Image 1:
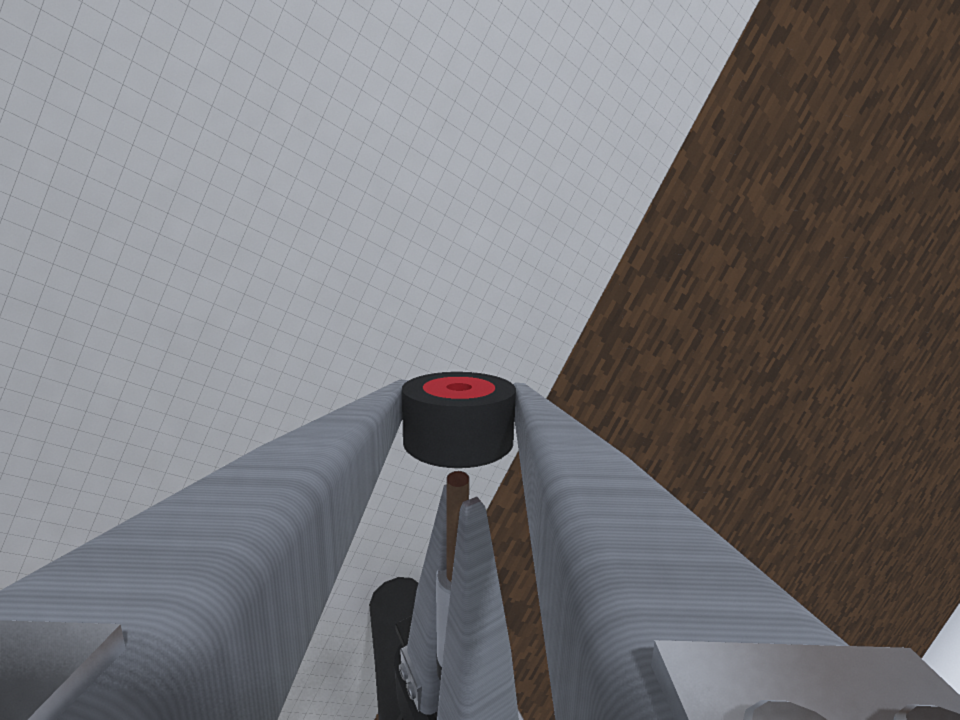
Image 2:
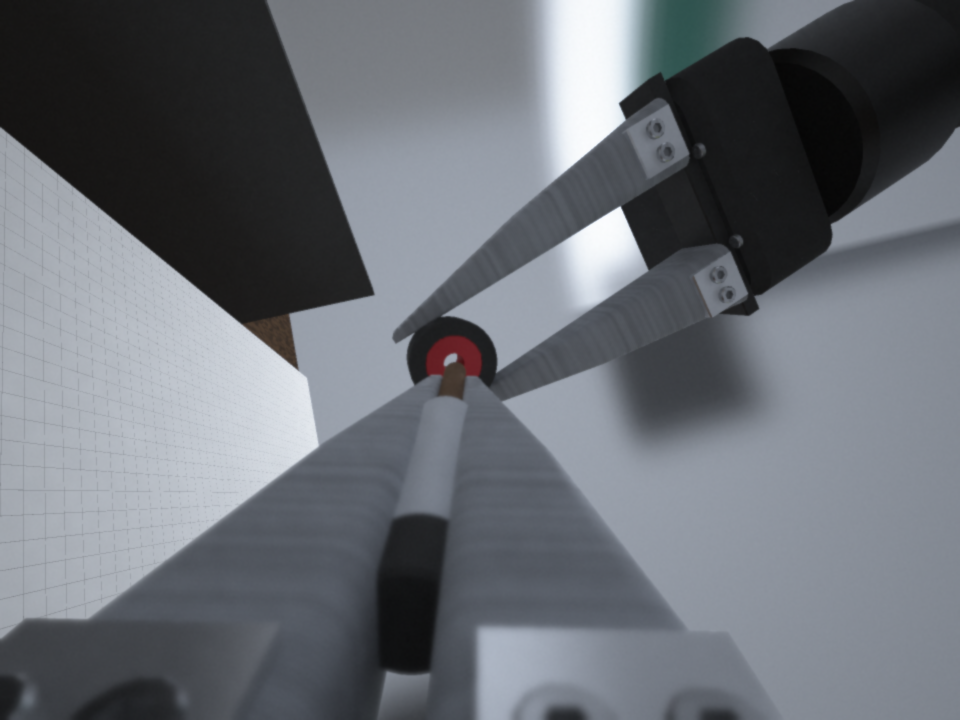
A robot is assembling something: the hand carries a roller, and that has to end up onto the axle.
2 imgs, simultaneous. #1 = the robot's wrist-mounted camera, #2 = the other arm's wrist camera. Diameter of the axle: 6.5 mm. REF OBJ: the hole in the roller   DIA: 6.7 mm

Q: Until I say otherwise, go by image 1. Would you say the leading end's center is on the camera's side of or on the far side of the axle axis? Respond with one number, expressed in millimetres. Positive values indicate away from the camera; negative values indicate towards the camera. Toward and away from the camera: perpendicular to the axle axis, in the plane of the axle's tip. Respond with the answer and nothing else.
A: 1.0
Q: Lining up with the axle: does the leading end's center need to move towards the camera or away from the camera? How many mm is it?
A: towards, 1.0 mm
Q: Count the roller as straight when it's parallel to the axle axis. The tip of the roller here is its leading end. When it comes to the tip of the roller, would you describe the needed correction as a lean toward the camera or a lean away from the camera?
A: Away
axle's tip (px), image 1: [458, 478]
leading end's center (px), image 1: [458, 443]
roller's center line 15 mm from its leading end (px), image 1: [459, 390]
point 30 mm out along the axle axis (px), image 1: [459, 385]
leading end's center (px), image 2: [454, 363]
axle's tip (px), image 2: [455, 372]
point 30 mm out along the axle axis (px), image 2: [459, 349]
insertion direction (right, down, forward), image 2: [0.00, 0.25, -0.97]
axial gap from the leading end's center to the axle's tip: 11.3 mm
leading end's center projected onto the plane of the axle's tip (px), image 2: [452, 373]
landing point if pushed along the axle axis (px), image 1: [458, 476]
